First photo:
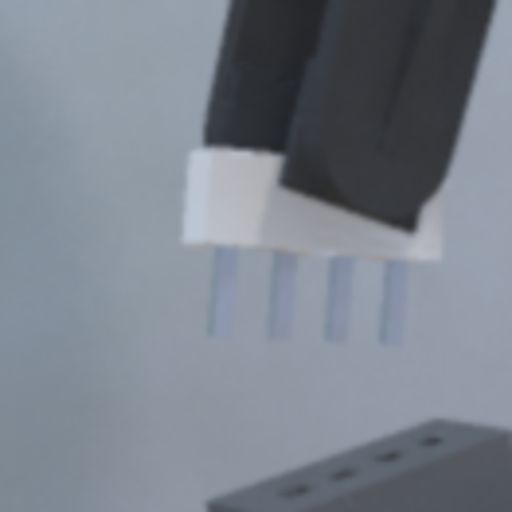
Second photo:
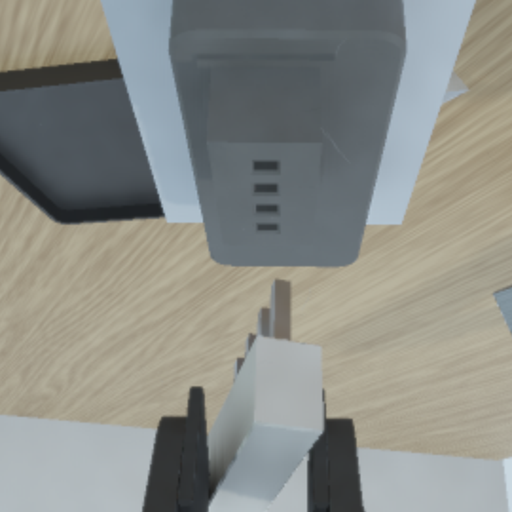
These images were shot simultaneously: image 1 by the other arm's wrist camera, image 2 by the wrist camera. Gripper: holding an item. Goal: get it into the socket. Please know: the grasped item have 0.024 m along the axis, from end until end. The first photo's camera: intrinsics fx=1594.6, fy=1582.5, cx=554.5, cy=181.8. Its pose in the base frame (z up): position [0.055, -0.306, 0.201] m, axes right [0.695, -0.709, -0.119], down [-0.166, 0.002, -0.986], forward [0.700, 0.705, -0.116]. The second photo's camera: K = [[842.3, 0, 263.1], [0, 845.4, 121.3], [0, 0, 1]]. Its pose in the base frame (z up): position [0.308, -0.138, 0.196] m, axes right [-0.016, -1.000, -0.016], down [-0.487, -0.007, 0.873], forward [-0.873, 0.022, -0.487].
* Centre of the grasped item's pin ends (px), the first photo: (307, 340)
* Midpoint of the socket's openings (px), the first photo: (365, 464)
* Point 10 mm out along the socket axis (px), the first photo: (355, 393)
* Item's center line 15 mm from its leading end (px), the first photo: (316, 228)
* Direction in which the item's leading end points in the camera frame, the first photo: [-0.07, 1.00, -0.07]
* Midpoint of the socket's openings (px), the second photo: (266, 200)
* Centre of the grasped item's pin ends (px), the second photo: (260, 325)
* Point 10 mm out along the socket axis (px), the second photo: (265, 259)
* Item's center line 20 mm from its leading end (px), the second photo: (257, 450)
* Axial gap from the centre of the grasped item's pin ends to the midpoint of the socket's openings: 19 mm
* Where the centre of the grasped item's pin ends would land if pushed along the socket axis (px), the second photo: (262, 215)
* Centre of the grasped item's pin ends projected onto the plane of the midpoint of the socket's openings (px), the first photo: (326, 476)
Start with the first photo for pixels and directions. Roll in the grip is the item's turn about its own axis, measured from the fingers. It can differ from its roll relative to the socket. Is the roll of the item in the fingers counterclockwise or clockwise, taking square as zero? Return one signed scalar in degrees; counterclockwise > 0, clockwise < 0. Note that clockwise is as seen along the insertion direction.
-15.1
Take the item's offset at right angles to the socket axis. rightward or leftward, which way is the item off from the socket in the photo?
leftward
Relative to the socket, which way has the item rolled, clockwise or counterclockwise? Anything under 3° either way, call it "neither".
Clockwise
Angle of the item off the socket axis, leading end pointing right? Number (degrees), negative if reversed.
-12.2
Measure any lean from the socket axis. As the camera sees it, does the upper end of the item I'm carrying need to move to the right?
No
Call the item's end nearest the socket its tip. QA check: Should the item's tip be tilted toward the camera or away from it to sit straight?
The tip should be tilted 9.0° away from the camera.
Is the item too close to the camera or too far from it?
Too close
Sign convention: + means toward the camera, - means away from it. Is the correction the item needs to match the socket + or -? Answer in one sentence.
The correction is -.
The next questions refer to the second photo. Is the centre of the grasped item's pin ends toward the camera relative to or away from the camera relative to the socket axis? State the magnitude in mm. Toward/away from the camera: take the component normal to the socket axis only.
Away, 6 mm
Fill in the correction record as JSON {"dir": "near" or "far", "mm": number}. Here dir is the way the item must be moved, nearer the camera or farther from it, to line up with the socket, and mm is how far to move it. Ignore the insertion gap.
{"dir": "near", "mm": 6}
